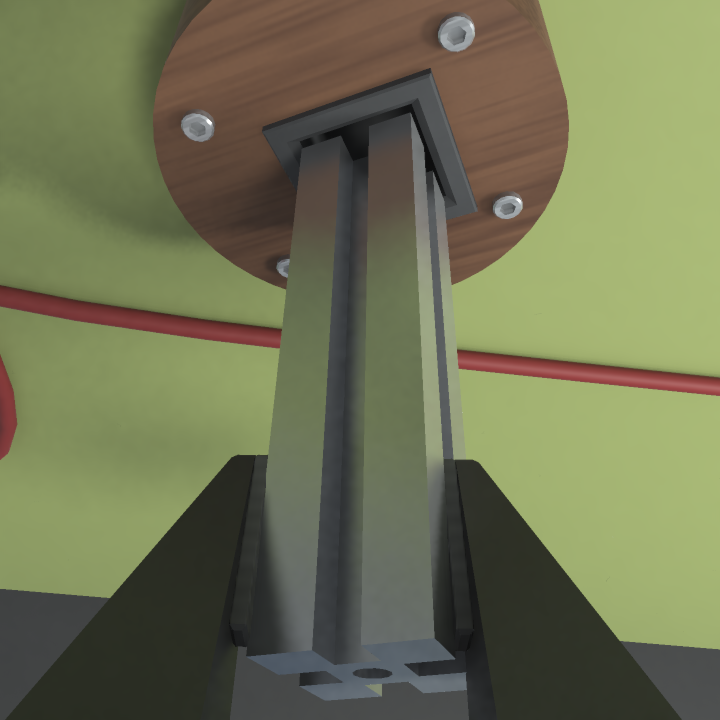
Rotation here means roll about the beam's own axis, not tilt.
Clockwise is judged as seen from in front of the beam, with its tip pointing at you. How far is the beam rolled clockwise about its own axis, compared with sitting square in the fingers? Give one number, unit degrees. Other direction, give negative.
22
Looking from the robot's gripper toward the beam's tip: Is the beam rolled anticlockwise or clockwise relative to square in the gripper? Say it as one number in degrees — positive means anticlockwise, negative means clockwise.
22
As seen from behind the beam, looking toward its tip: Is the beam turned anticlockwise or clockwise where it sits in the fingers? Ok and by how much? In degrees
anticlockwise, 22°
